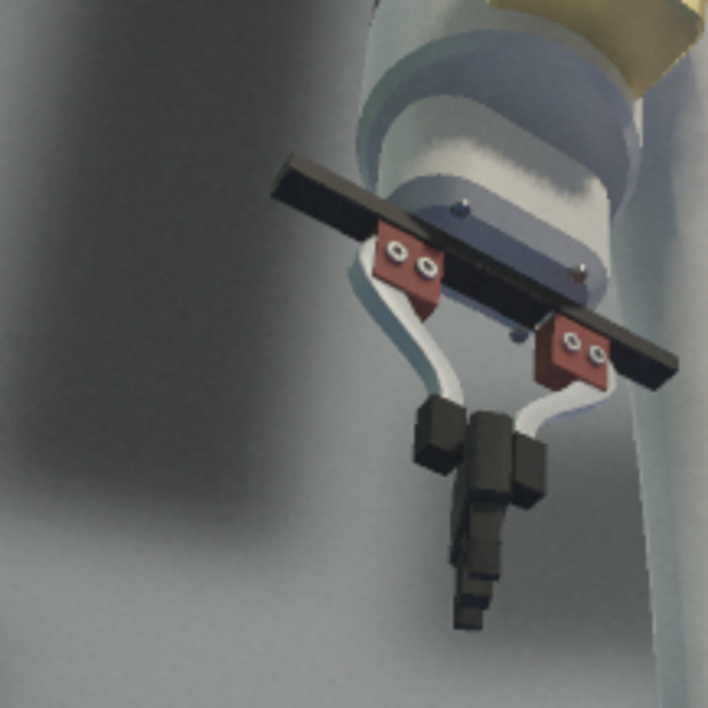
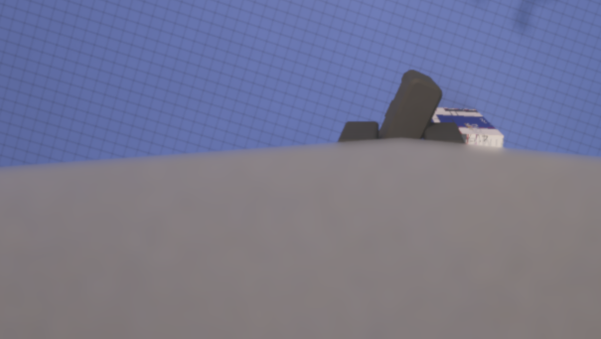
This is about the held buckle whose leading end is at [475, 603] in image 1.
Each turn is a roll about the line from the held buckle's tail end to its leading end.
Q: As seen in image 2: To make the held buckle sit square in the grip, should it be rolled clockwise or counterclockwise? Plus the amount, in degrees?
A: counterclockwise, 24°
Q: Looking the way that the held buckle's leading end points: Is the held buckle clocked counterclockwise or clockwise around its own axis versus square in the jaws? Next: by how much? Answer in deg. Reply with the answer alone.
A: clockwise, 24°
